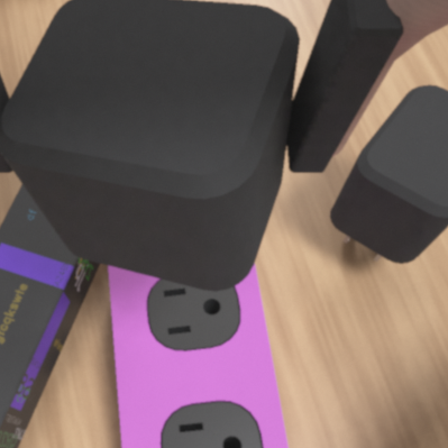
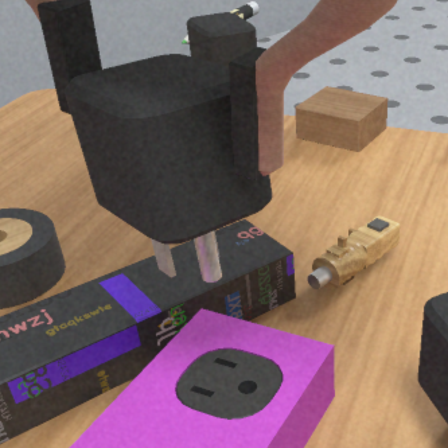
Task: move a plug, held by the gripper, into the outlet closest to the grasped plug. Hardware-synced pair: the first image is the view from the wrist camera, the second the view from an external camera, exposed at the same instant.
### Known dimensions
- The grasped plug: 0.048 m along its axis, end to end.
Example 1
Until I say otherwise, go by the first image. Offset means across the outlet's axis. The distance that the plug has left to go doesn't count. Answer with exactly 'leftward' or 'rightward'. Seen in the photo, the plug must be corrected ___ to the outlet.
rightward

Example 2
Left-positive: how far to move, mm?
-2.6 mm

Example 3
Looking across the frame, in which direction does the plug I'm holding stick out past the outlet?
To the left.

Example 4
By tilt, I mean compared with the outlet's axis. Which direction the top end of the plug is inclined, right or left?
It is inclined to the left.

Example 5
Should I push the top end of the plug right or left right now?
Right

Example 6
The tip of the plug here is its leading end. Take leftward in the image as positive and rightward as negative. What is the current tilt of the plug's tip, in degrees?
-5.9°

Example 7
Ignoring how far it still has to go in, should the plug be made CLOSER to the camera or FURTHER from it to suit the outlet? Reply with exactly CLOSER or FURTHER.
FURTHER

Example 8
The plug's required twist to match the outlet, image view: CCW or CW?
CCW

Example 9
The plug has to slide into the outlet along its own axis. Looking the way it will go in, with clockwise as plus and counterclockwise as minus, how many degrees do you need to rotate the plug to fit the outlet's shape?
-25.9°

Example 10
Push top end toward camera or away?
toward

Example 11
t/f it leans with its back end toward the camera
false
